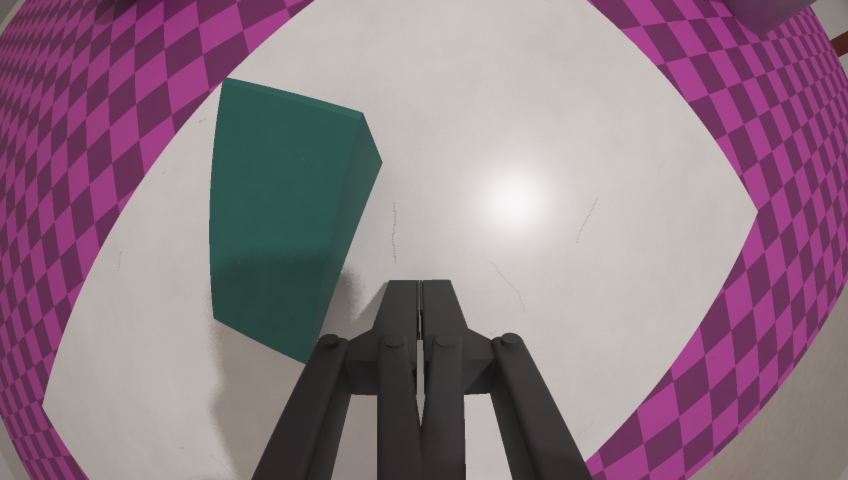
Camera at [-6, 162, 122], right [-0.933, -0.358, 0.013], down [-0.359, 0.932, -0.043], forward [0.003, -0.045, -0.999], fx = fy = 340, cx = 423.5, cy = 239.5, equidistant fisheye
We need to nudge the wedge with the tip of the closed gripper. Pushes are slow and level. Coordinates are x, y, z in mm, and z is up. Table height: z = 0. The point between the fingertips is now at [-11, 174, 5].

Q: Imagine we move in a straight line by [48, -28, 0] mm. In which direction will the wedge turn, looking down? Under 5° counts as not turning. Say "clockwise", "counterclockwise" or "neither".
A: counterclockwise
